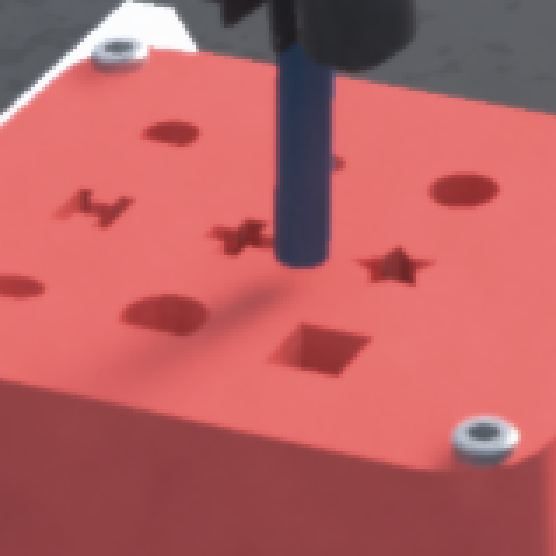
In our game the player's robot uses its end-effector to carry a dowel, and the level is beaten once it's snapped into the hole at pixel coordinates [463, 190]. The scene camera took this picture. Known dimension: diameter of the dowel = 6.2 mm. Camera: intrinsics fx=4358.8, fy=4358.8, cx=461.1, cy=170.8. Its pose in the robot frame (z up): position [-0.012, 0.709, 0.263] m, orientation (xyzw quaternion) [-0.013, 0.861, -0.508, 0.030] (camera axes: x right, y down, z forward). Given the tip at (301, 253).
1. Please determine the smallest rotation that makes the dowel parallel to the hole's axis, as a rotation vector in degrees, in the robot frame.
[4, 5, 0]

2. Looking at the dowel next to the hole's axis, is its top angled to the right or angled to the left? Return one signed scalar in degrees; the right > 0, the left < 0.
4

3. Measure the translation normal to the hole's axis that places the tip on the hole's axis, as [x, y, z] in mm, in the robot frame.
[-16.0, -17.8, 0.0]

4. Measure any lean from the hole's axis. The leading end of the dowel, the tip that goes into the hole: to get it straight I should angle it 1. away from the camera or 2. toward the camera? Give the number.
2

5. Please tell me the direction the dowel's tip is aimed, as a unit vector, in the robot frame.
[0.08, -0.06, -0.99]

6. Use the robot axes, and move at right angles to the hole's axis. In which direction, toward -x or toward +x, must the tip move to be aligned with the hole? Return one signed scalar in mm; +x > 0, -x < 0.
-16.0

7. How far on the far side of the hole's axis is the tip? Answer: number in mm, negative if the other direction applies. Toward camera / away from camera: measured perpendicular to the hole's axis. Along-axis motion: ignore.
-16.2

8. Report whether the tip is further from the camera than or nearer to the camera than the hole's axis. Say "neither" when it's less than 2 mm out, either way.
nearer
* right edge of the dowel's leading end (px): (331, 253)
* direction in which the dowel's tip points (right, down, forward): [-0.04, 0.84, 0.54]
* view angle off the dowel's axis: 56°
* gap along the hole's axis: 2.5 mm
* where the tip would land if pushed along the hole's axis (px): (303, 274)
